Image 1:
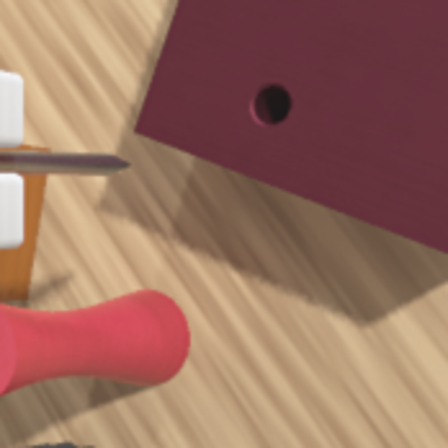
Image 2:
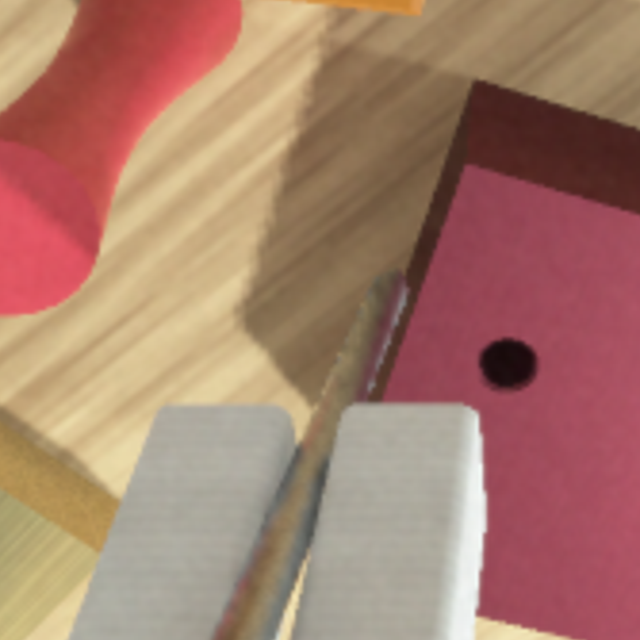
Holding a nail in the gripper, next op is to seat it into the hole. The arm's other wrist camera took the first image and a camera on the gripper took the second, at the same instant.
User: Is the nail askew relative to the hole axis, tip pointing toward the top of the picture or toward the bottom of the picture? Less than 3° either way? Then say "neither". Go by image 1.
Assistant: up
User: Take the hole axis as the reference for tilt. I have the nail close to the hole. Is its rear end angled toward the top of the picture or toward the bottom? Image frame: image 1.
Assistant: Bottom
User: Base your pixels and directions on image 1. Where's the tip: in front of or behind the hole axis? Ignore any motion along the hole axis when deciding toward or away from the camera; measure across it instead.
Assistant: behind
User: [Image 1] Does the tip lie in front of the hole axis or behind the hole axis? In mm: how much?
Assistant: behind, 16.5 mm
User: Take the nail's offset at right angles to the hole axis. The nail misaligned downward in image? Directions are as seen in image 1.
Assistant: Yes
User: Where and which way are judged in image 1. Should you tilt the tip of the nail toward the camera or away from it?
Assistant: away
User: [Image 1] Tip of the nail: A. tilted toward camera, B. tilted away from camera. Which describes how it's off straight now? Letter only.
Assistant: A
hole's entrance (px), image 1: [270, 105]
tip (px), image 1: [129, 164]
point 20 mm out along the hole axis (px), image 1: [216, 89]
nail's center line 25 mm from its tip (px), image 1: [24, 162]
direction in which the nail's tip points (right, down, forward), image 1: [0.68, 0.00, 0.73]
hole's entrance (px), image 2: [507, 365]
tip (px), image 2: [397, 269]
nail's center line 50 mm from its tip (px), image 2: [279, 551]
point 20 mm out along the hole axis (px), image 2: [504, 478]
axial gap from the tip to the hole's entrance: 11.5 mm
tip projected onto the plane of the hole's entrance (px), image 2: [406, 216]
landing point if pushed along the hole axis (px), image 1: [162, 170]
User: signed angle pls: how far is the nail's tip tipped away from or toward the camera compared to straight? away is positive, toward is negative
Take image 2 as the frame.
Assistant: +8°
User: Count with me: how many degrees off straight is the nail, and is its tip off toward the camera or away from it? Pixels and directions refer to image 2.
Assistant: 8 degrees, away from the camera.
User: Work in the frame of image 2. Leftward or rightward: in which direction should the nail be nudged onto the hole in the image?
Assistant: Rightward
